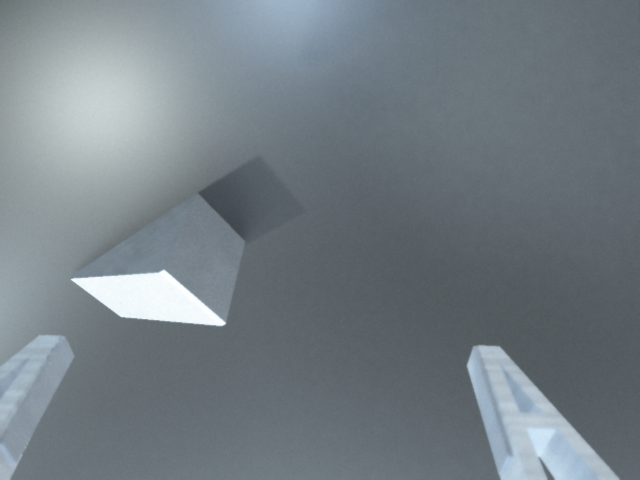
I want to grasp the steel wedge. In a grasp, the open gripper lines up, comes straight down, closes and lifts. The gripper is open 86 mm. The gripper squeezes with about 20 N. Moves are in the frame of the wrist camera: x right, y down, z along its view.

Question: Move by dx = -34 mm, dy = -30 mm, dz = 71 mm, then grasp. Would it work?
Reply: No.
